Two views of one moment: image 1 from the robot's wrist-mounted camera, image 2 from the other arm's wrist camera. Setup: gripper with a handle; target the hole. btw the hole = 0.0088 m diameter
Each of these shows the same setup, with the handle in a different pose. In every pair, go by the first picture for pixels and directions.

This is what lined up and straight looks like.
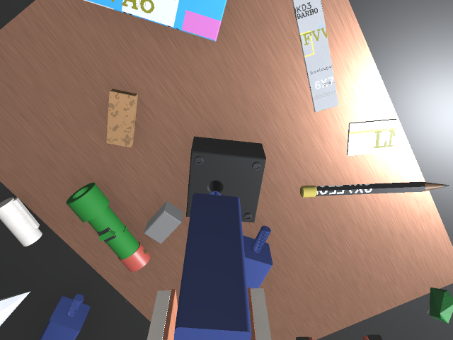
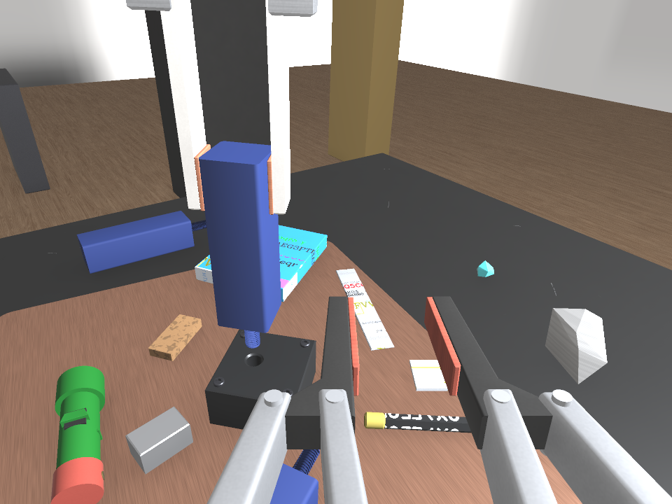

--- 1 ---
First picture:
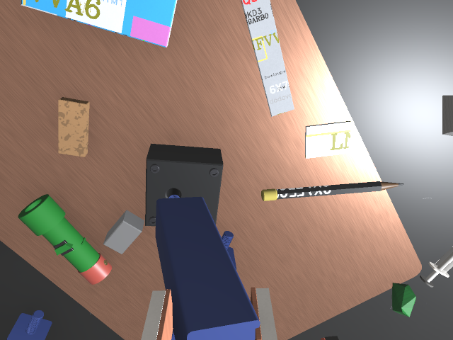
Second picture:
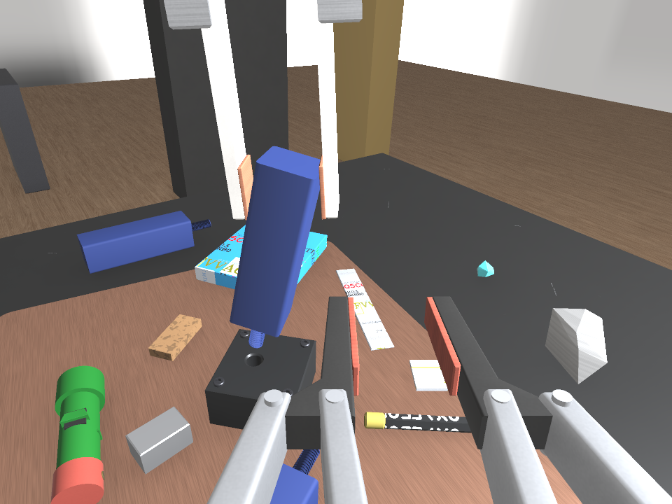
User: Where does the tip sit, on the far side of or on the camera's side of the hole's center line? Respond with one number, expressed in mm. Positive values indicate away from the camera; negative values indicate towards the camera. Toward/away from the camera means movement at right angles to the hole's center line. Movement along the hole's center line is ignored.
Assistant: -2.3
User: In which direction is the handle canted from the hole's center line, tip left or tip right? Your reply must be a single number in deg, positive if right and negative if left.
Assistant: -12
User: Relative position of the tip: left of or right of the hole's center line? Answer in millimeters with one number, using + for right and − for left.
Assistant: +0.6

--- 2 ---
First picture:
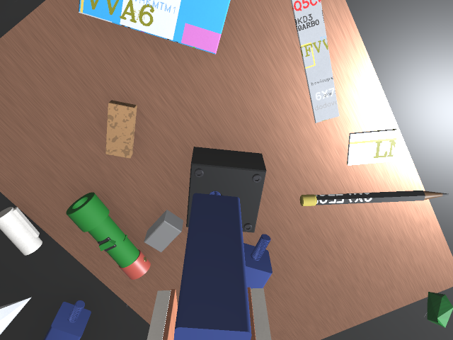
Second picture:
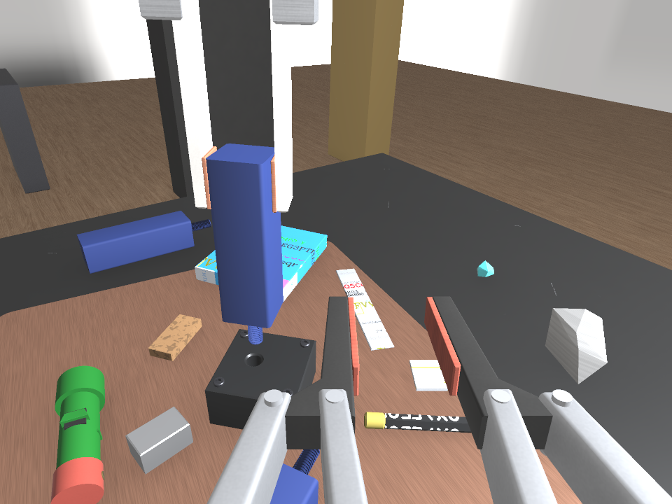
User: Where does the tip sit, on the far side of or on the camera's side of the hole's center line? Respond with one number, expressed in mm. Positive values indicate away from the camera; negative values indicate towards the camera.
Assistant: -6.9
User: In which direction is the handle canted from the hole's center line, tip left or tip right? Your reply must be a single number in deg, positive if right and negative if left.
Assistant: 0
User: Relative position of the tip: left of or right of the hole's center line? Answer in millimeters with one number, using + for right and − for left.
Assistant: -0.3
